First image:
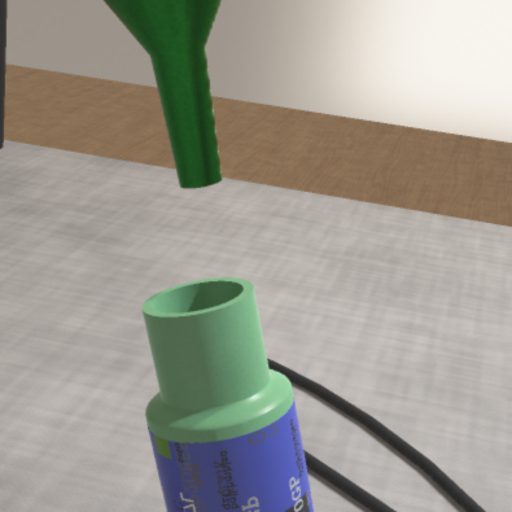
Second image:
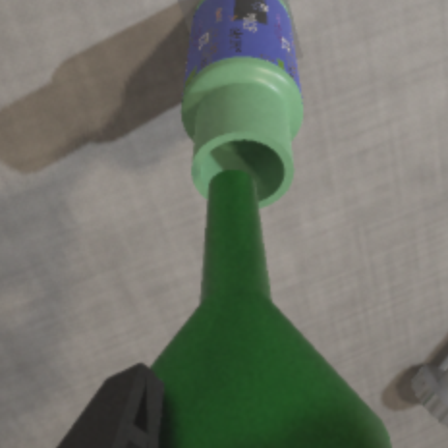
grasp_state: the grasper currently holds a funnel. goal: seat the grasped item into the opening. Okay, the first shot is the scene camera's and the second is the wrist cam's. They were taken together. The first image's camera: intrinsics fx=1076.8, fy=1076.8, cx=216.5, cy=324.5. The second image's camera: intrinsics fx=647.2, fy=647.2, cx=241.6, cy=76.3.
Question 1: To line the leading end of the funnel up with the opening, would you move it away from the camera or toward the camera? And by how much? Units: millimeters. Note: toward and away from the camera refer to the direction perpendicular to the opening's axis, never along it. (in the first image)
Toward, 15.9 mm

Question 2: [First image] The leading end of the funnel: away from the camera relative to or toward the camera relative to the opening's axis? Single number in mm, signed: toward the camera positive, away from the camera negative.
-15.9

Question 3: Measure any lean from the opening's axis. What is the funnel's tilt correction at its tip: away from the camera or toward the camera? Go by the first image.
The tip needs 2° toward the camera.

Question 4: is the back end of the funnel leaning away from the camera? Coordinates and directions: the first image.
no

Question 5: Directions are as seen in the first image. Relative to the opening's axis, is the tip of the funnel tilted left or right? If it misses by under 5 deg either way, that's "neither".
neither

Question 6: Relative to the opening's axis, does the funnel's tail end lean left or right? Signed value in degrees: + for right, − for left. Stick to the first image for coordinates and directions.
1

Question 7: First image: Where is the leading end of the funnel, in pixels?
[201, 182]

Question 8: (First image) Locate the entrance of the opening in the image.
[197, 296]

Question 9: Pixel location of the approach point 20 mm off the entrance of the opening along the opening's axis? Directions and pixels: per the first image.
[182, 220]

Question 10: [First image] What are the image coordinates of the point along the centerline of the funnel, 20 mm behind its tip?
[187, 106]

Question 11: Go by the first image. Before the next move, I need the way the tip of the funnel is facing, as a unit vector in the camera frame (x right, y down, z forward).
[0.17, 0.92, 0.35]

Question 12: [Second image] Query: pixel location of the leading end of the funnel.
[232, 187]

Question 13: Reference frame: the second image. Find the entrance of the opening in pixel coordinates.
[242, 173]

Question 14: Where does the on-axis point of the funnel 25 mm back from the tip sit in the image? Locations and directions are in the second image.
[234, 273]

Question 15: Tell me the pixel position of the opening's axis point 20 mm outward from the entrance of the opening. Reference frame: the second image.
[243, 224]

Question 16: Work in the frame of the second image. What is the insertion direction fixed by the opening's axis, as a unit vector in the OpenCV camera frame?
[-0.01, -0.53, 0.85]

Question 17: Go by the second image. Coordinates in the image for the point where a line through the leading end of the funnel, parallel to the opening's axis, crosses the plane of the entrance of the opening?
[232, 123]

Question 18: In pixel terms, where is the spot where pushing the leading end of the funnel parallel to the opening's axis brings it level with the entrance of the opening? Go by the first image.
[218, 274]

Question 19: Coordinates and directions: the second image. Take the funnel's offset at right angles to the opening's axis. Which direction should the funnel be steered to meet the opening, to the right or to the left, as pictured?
It should be steered to the right.

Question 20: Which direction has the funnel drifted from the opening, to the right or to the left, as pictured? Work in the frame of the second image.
It has drifted to the left.
